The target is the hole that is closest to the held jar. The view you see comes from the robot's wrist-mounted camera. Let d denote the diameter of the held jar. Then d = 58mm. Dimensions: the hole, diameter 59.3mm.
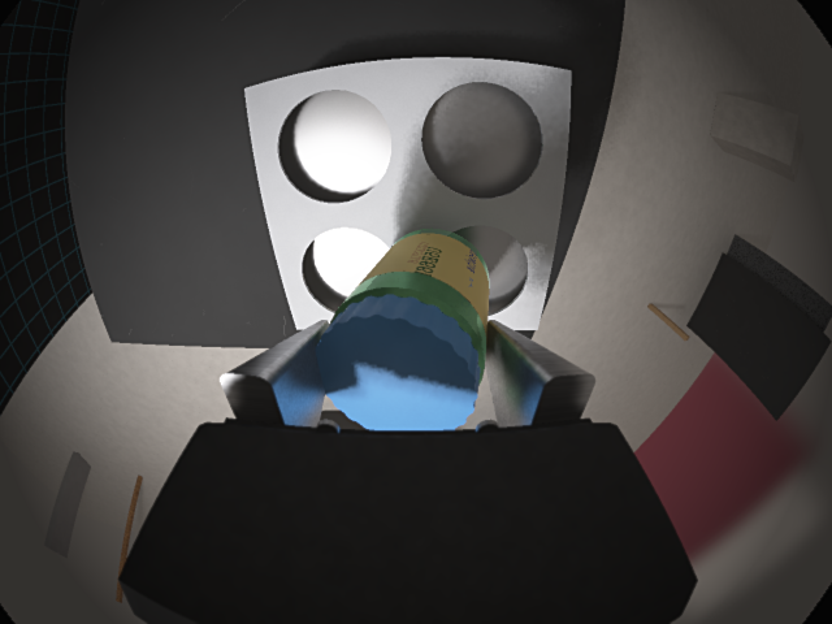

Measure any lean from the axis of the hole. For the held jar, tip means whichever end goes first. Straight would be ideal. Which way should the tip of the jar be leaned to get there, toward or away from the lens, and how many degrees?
Toward the lens, 6°

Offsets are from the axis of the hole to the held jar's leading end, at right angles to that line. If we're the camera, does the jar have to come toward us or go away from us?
away from us

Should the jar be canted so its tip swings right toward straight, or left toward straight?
Left

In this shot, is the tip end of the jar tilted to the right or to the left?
It's tilted to the right.

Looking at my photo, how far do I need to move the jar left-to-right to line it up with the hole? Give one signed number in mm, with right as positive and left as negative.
+23.8 mm

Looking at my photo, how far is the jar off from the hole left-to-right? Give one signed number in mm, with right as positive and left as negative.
-23.8 mm
